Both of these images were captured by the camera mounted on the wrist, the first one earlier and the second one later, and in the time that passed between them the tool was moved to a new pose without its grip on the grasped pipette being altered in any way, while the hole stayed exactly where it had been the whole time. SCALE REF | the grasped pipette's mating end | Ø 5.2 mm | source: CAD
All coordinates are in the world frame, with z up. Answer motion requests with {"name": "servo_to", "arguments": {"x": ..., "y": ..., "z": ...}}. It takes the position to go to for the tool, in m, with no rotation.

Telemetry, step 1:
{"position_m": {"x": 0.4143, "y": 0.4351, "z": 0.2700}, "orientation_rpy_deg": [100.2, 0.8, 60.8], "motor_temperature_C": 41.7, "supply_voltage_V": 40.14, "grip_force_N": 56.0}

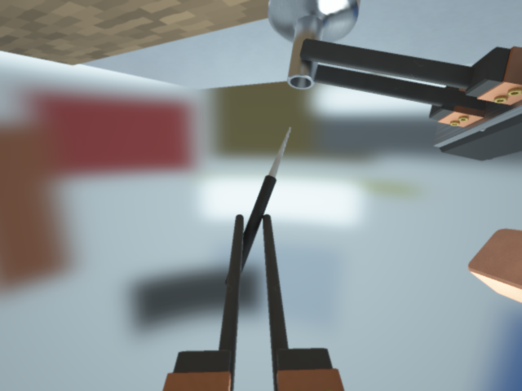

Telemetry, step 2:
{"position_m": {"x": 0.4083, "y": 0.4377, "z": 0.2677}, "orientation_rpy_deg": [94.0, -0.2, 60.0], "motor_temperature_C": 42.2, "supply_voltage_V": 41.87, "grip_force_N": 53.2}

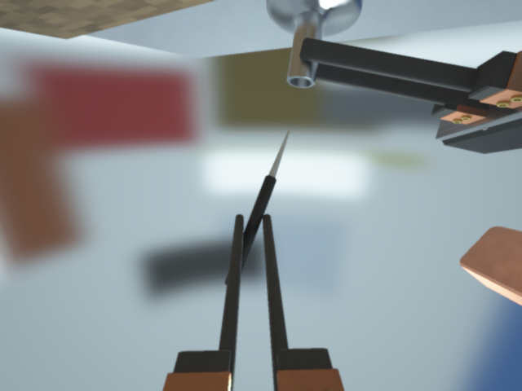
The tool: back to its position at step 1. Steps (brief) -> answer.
Now at {"x": 0.4083, "y": 0.4377, "z": 0.2677}
Move by {"x": 0.0060, "y": -0.0026, "z": 0.0023}
x: 0.4083 + 0.0060 = 0.4143
y: 0.4377 - 0.0026 = 0.4351
z: 0.2677 + 0.0023 = 0.2700
Final answer: {"name": "servo_to", "arguments": {"x": 0.4143, "y": 0.4351, "z": 0.2700}}
